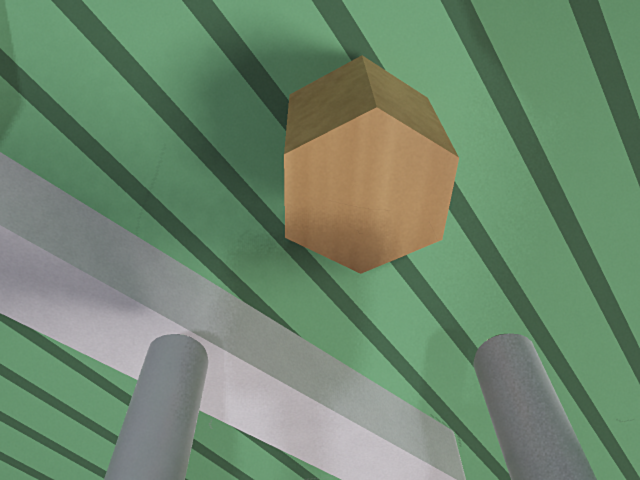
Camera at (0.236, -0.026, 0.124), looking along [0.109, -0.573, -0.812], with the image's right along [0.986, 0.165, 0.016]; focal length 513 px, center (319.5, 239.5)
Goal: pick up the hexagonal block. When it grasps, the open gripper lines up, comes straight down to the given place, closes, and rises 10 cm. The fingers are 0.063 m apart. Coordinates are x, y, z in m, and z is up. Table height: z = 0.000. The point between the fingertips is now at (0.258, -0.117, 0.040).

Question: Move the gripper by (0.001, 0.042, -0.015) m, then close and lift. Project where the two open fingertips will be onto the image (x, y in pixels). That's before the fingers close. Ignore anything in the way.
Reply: (234, 168) and (524, 169)

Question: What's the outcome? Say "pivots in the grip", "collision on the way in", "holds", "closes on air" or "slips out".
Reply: holds

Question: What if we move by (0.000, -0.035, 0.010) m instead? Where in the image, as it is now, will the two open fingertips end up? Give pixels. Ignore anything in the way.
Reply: (197, 474) and (437, 472)
